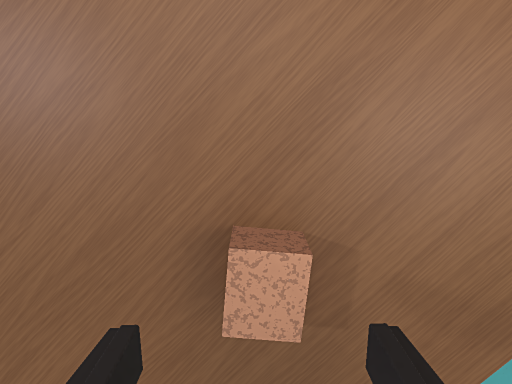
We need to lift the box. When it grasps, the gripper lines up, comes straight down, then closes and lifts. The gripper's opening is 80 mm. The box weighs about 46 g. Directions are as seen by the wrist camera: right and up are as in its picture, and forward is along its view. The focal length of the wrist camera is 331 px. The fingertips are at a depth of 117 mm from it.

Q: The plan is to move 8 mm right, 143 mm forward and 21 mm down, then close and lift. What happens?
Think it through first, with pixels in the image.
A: Open fingertips: (214, 289) and (315, 288)
Their height above the table: 19 mm
Way in: clear.
The fingers overlap it by 29 mm from their tips.
Width at the pads: 58 mm
Once gripped, the pads press on it about 5° from head-on.
Weight: about 46 g
Center of mass: (264, 280), 9 mm horizontally from the middle of where it's gripped
The pads can hold that.
Answer: It's held firmly, and lifts cleanly.
